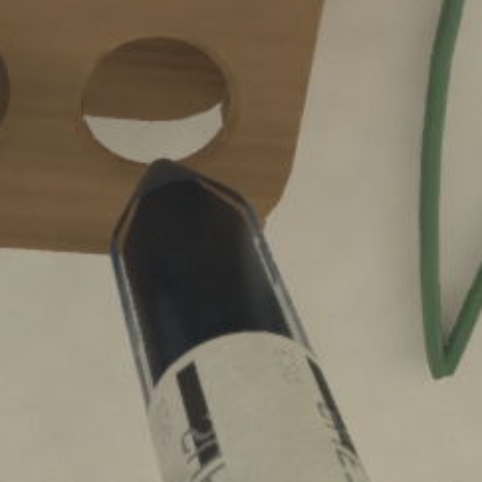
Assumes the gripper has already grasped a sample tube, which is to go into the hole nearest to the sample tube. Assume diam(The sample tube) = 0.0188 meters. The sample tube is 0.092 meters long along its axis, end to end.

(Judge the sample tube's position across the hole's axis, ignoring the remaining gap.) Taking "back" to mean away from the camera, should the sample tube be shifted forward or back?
forward
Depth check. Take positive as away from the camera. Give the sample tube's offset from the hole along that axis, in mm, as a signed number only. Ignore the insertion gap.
+7.7
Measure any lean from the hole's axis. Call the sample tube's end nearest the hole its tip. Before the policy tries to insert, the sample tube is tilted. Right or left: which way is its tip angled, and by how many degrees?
Left, 7 degrees
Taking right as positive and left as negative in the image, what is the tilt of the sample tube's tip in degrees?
-7°
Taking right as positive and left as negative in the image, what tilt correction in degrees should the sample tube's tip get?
7°
